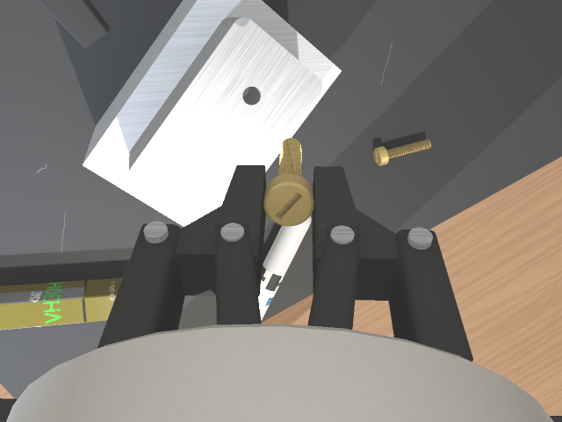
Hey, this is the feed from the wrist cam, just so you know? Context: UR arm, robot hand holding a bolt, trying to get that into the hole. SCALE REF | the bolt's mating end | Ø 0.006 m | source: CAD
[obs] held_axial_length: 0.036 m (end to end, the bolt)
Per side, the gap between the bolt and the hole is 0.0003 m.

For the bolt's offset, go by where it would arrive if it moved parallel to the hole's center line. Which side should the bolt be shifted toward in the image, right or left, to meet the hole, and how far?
Left, 2 mm

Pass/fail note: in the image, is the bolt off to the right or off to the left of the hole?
Off to the right

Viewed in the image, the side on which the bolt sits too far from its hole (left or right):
Right

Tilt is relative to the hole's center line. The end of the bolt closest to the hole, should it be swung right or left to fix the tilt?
It should be swung left.

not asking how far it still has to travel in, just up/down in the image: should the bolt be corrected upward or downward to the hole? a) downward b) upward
b

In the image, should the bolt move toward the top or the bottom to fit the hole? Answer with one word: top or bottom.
top

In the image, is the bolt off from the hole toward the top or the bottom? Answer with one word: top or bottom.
bottom

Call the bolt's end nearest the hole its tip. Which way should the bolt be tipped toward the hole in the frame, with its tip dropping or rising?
dropping

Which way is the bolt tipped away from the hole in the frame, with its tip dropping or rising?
rising

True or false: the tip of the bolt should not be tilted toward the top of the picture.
True
